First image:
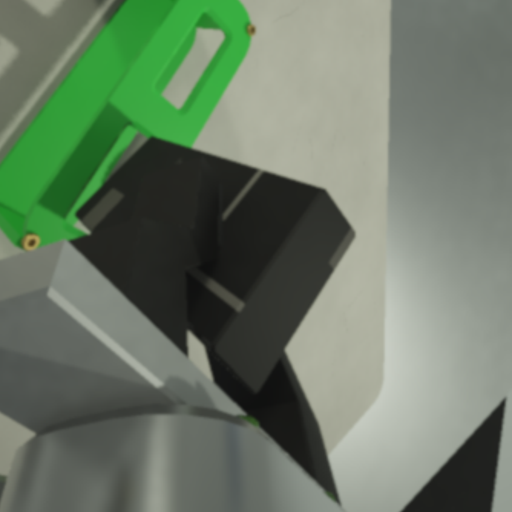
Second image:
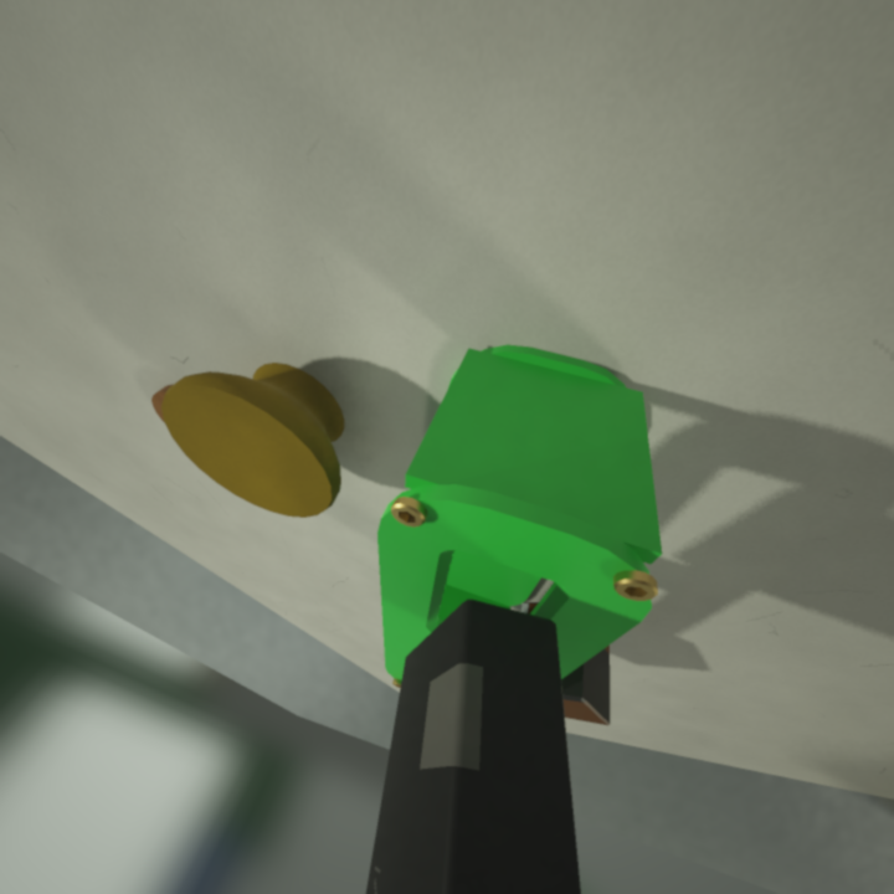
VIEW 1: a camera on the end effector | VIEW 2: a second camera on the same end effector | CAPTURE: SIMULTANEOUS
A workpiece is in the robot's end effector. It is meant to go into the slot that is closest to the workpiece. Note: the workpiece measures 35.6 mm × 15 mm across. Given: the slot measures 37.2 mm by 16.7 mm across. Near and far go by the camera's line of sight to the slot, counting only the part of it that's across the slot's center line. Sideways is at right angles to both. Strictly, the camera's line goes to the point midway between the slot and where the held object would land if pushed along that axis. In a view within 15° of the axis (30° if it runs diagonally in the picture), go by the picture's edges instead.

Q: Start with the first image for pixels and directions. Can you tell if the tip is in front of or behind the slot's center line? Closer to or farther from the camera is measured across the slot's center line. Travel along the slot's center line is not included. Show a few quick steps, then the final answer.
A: The first image: tip at (127,187), slot at (116,182)
The second image: tip at (469,640), slot at (483,615)
Let g be the gap along the axis, d the offset away from the first image's camera, and s the offset downward in the first image
s ≈ -0.5 mm
In the first image it looks 4.0 mm out along the axis: 0.57 g + 0.82 d = 4.0
In the second image it looks 4.8 mm out along the axis: 0.93 g - 0.02 d - 0.36 s = 4.8
Solving: g = 5.0 mm, d = 1.4 mm
So: Behind
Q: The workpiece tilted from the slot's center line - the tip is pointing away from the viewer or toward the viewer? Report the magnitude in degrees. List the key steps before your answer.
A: Tip at (127,187)
50 mm back along its center line: (202,231)
If it were straight, that would be at (225,244)
The difference has a component of 24.6 px toward the viewer
At about 2.69 px/mm, that's 24.6 / 2.69 = 9.1 mm
Its tail end leans asin(9.1 / 50) = 10° that way, so its tip points away from the viewer
So: Away, 10°
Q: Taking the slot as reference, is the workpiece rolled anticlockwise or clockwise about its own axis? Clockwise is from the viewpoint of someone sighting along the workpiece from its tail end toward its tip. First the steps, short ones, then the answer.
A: Across its tip, its midline runs from (88,228) to (163,150)
Matched to the slot, that would run from (97,234) to (155,143)
So it's rolled about 13° clockwise
So: Clockwise
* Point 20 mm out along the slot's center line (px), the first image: (148,200)
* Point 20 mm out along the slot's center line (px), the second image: (454,745)
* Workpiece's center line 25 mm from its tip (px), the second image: (456,843)
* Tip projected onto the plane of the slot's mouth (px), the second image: (475,613)
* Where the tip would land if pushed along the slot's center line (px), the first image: (120,183)
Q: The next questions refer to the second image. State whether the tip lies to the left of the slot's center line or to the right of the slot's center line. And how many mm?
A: Left, 1.5 mm
